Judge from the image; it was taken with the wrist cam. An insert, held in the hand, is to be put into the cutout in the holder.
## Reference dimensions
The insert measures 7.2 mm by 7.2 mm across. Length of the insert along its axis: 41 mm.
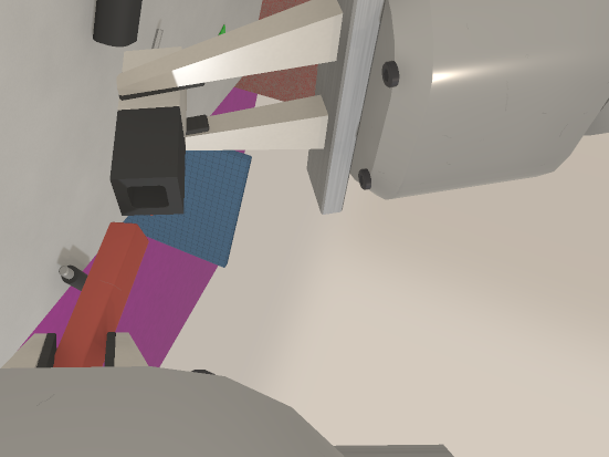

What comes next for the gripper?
Swing the insert's back end 15° right and 3° toward the camera, pivoting on its tip. Roll it 15° clockwise, as seen from its back end. Move the insert 3.3 mm right and 7.0 mm toward the camera. Then slide it straight in.
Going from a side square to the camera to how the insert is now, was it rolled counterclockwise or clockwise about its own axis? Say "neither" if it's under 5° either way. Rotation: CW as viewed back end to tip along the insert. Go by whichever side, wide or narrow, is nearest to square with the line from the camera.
counterclockwise
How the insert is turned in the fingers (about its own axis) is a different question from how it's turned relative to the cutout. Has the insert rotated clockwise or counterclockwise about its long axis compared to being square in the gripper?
counterclockwise
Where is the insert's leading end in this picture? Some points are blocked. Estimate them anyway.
(130, 231)
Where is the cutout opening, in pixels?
(148, 197)
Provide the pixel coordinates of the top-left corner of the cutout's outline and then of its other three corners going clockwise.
(125, 187), (164, 185), (169, 207), (132, 208)
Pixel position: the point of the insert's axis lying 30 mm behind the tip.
(79, 359)
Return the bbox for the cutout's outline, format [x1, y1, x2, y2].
[125, 185, 169, 208]
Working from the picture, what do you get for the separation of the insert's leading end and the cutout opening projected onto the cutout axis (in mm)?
4.5 mm
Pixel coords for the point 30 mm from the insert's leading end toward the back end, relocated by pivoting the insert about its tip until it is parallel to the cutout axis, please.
(118, 366)
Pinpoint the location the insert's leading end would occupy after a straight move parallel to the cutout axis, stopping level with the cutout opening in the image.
(131, 213)
